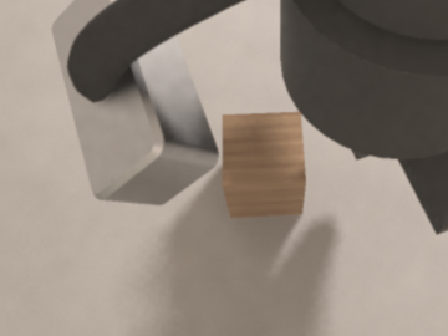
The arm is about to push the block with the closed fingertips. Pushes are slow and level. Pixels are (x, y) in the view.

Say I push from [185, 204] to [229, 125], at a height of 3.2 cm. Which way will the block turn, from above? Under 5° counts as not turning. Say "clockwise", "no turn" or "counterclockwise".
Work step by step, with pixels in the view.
In the view, it goes mostly up.
The center of mass is at [264, 167]. Projected to the push's height, it's at [263, 154].
The push's line passes left of the center of mass.
Pushing up, left of the center of mass, turns it clockwise.
Answer: clockwise
